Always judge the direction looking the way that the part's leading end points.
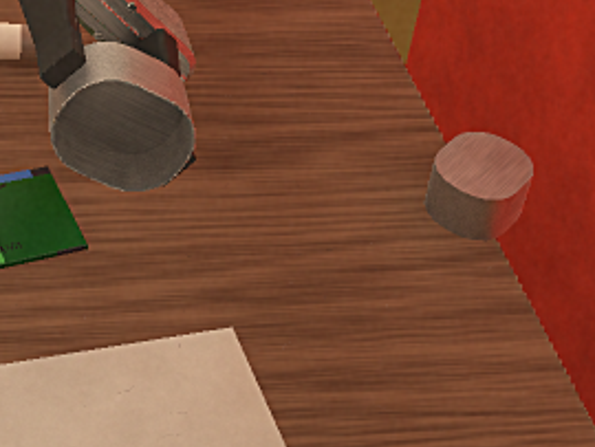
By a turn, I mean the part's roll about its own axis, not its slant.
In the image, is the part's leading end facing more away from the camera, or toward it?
toward
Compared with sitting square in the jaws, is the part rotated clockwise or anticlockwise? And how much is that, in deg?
17° clockwise
